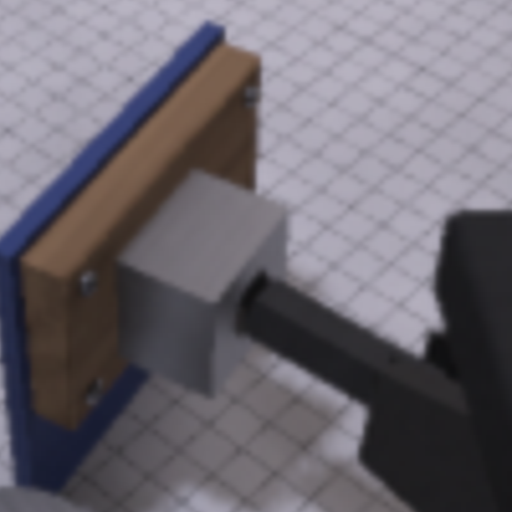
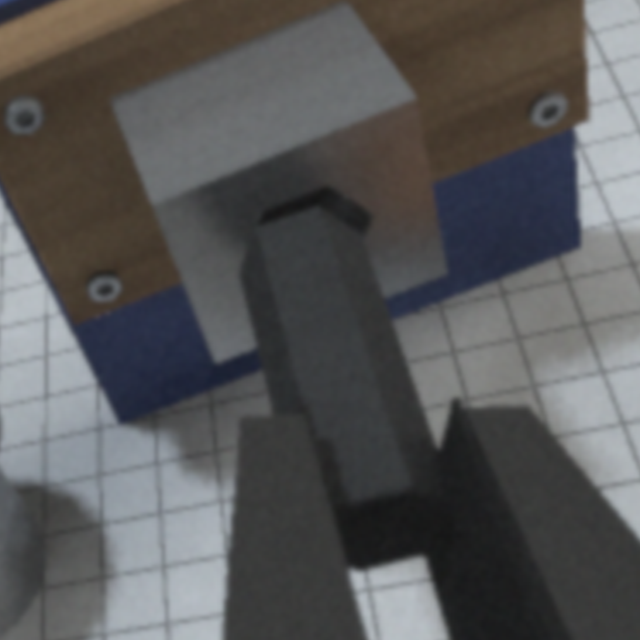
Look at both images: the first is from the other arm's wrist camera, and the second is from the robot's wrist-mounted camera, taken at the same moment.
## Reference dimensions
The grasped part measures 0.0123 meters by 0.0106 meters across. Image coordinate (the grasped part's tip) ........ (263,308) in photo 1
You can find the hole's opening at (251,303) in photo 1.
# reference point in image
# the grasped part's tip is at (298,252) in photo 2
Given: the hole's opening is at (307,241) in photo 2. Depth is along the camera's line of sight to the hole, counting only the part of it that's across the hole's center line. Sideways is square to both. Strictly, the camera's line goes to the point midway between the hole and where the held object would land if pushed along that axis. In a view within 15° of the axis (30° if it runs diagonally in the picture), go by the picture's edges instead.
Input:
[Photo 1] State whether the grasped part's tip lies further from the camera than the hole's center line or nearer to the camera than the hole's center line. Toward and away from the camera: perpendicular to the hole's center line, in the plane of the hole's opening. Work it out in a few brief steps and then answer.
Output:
Photo 1: tip at (263,308), hole at (251,303)
Photo 2: tip at (298,252), hole at (307,241)
Let g be the gap along the axis, d the offset away from photo 1's camera, and s the offset downward in photo 1
s ≈ -0.1 mm
In photo 1 it looks 2.1 mm out along the axis: 0.95 g + 0.31 d = 2.1
In photo 2 it looks -1.3 mm across the axis (right is positive): 0.52 d - 0.85 s = -1.3
Solving: g = 3.1 mm, d = -2.7 mm
Final answer: Nearer

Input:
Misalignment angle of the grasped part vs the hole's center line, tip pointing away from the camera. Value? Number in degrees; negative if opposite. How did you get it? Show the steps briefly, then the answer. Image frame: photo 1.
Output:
If it were straight, the grasped part would be seen about 73° from end-on
It's seen about 69° from end-on
Its rear end leans 73 - 69 = 4° nearer to the camera, so its tip points further from the camera
Final answer: 4

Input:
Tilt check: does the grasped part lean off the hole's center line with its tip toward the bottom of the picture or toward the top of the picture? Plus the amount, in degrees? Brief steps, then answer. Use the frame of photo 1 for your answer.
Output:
Tip at (263,308)
20 mm back along its center line: (365,367)
If it were straight, that would be at (372,355)
The difference has a component of 13.7 px toward the bottom of the picture
At about 6.18 px/mm, that's 13.7 / 6.18 = 2.2 mm
Its rear end leans asin(2.2 / 20) = 6° that way, so its tip points toward the top of the picture
Final answer: Up, 6 degrees

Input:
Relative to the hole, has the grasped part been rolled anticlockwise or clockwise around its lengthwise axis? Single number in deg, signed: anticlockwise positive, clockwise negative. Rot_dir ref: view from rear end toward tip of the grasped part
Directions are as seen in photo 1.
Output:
1

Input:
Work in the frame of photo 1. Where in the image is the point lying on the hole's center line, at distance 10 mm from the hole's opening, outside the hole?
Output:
(304,326)

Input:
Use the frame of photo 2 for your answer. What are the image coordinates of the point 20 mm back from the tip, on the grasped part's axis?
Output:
(346,410)

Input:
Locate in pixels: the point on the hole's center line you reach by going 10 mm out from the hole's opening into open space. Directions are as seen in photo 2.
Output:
(342,306)

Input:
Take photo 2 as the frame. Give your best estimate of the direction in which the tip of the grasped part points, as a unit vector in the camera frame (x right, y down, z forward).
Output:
[-0.07, -0.74, 0.67]

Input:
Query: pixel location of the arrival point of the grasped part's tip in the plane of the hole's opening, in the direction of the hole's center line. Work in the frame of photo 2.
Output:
(288,233)

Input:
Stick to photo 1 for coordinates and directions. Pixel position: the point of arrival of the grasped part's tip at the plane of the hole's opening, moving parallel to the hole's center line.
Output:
(247,301)

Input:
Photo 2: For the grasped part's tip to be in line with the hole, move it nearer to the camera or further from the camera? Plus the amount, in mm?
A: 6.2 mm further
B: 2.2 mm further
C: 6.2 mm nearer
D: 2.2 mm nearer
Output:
B

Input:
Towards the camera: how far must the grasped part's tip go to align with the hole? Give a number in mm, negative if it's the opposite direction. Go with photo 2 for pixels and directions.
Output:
-2.2
